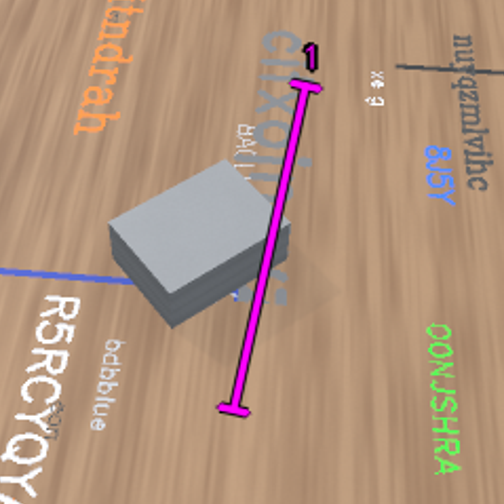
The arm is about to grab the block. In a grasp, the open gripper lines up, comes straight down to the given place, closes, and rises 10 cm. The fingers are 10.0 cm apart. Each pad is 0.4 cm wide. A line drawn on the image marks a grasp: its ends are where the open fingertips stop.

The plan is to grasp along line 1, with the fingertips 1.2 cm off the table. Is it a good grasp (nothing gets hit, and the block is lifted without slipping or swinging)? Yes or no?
No
